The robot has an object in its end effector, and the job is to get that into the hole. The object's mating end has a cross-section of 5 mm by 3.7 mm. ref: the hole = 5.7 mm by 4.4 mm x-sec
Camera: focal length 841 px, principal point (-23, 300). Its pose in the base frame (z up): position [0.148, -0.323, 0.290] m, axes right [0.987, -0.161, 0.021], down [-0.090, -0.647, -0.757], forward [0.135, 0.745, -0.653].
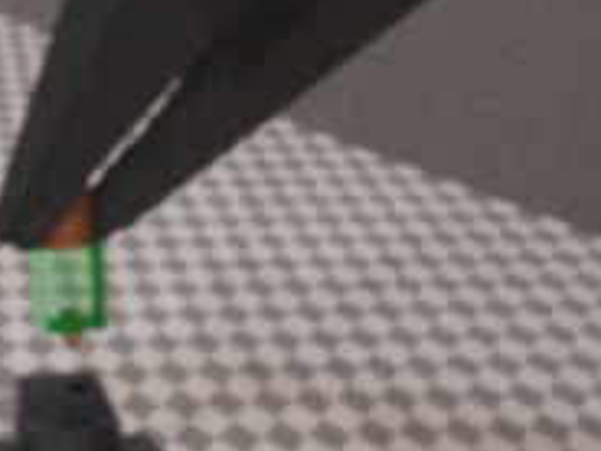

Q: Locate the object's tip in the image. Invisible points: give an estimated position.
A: (71, 350)
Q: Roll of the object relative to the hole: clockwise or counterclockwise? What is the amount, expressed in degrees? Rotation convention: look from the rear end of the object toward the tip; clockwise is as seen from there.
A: Can't tell exactly from this view: somewhere between 30 deg clockwise and 28 deg counterclockwise. A closer look or another angle would help.
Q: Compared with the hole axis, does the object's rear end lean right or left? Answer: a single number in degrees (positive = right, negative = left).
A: 0
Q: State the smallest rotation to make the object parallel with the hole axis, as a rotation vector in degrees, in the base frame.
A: [0, 0, 0]
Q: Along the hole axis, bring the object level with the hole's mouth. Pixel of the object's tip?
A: (73, 388)
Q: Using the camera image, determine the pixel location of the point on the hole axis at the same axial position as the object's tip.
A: (75, 348)
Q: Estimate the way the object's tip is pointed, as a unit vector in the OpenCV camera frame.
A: [0.07, 0.98, 0.17]
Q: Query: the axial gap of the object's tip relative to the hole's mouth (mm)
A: 7.5 mm
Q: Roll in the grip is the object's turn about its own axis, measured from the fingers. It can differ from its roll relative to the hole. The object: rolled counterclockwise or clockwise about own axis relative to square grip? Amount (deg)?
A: Hard to tell from this view: somewhere between 49 deg clockwise and 9 deg counterclockwise. I'd look again from closer, or from another side.
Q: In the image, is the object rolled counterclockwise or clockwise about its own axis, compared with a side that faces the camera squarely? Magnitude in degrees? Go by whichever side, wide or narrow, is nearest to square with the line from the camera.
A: Can't tell exactly from this view: somewhere between 4 deg clockwise and 53 deg counterclockwise. A closer look or another angle would help.
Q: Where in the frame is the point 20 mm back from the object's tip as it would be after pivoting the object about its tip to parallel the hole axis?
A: (66, 245)
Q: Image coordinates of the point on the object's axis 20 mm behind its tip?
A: (66, 245)
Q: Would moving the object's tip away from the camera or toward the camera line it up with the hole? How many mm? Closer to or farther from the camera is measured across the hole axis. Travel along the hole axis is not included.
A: Can't tell exactly from this view: probably between 2.0 mm toward and 8.0 mm away. A closer look or another angle would help.
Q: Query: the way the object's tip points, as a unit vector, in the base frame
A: [0.00, -0.52, -0.85]
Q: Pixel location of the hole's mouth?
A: (76, 386)
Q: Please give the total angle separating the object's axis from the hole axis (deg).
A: 0 deg
